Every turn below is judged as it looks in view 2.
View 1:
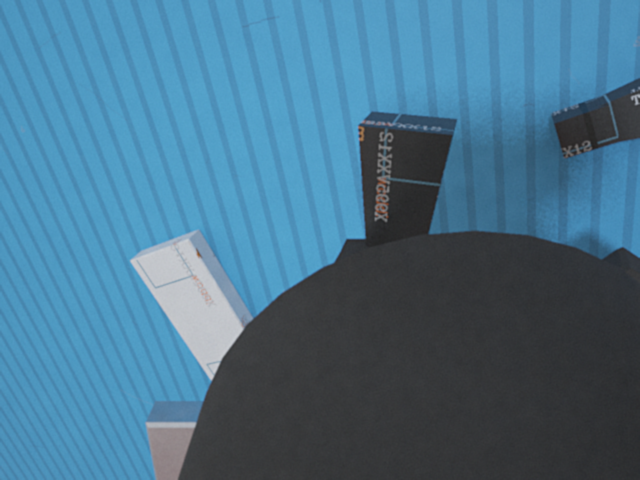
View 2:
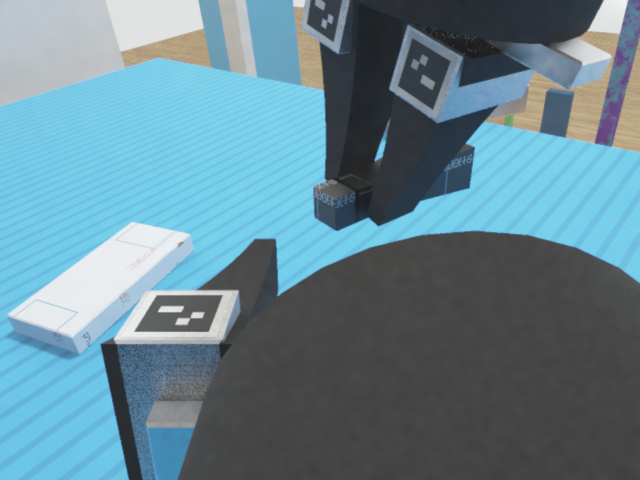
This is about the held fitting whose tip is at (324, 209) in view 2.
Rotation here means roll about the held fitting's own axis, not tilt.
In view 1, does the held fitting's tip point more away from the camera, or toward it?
Away

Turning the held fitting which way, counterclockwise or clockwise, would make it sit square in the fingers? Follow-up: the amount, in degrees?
16° clockwise
